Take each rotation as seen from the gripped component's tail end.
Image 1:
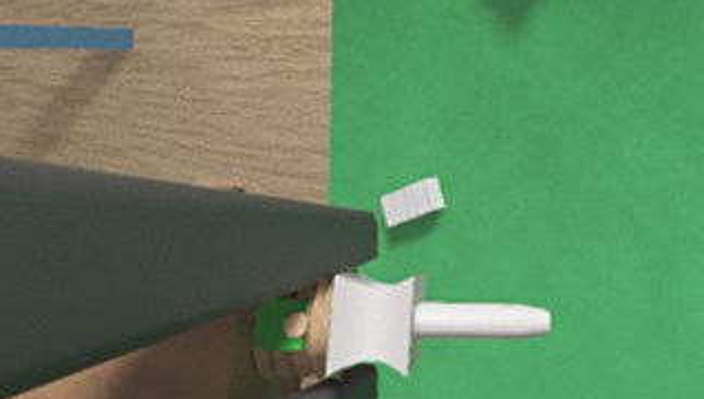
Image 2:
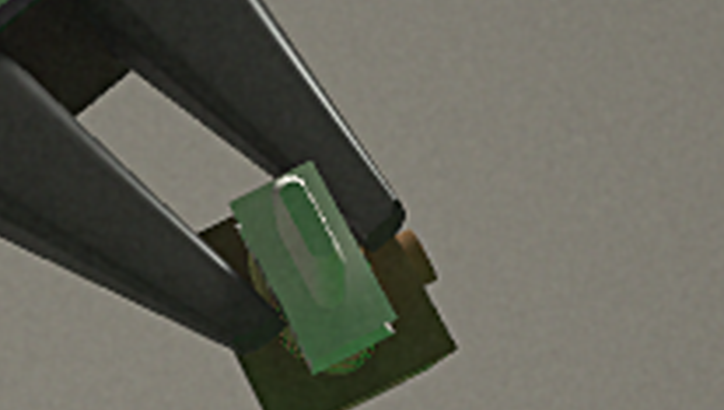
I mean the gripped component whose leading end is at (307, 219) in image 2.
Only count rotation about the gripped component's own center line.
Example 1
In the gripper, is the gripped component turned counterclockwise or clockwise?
Counterclockwise
